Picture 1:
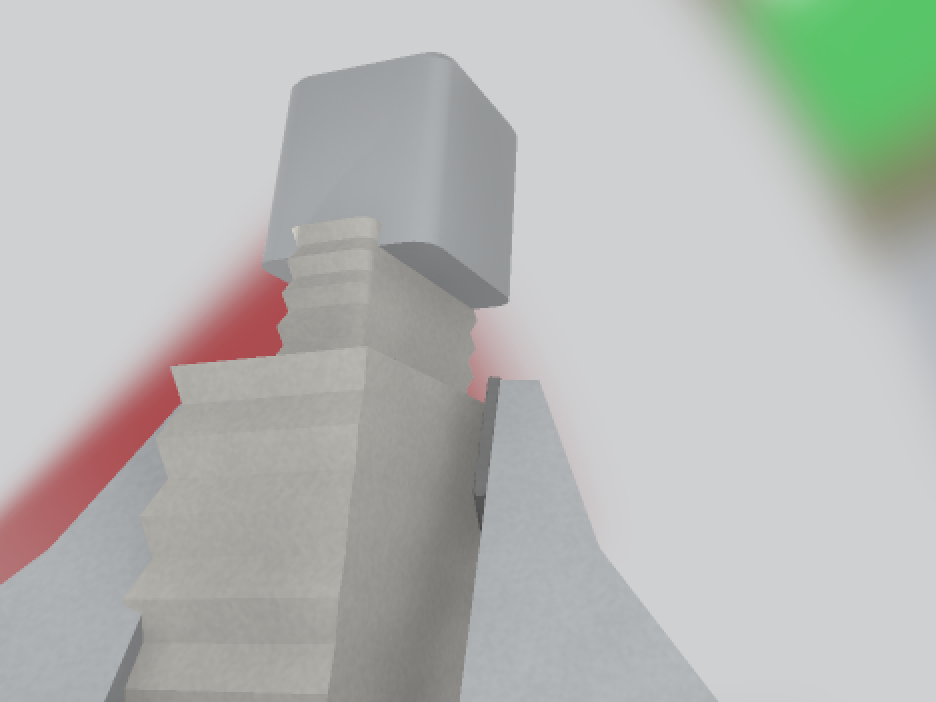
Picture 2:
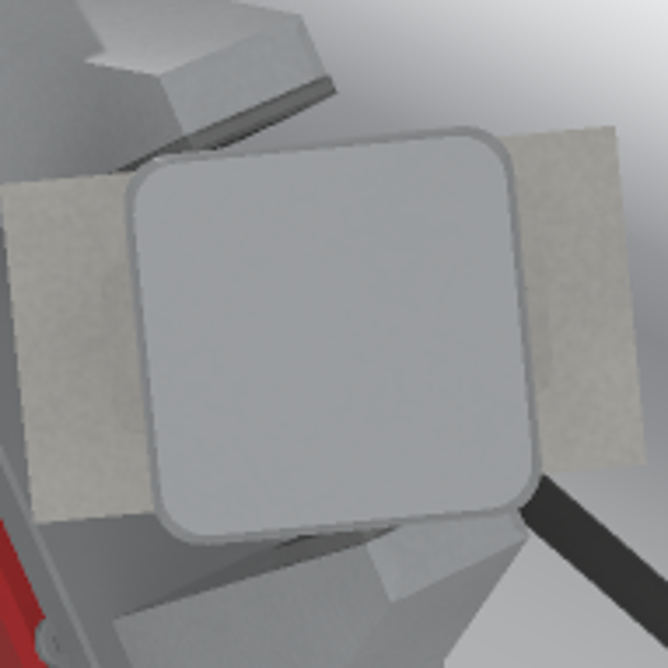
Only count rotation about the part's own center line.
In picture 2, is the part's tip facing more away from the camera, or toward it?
toward
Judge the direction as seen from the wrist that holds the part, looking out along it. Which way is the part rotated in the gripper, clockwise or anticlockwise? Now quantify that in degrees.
anticlockwise, 18.4°
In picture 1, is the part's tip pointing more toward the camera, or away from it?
away
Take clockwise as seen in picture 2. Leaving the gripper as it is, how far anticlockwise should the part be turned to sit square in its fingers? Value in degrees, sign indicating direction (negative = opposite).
+18.4
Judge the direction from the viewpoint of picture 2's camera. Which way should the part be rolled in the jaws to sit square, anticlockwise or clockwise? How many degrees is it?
anticlockwise, 18.4°
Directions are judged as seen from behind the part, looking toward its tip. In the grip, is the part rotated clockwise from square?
no
